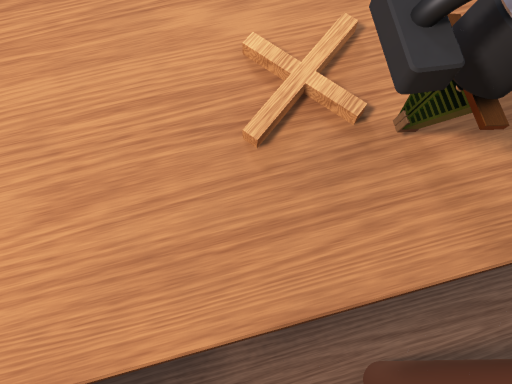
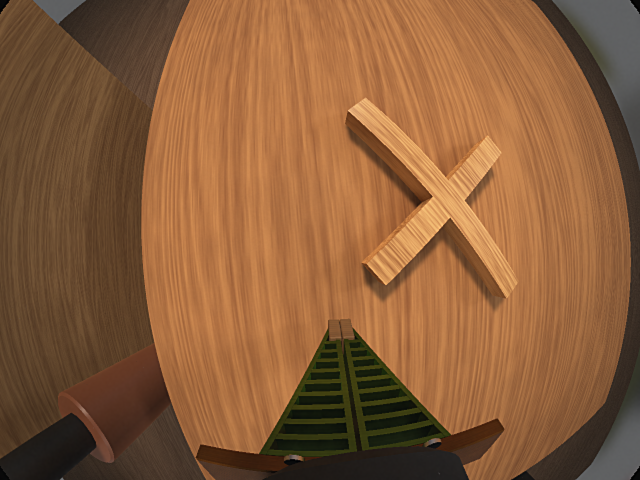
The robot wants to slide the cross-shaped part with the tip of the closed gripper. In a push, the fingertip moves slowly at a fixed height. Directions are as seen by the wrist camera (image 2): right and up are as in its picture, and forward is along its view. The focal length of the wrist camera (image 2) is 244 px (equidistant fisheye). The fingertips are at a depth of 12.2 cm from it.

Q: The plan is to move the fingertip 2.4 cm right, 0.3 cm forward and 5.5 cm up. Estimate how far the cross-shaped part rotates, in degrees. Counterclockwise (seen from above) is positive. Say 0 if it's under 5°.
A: -15

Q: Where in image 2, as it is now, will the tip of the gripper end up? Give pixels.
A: (385, 229)

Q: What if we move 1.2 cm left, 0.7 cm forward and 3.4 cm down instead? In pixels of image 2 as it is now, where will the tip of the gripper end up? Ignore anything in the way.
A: (316, 380)
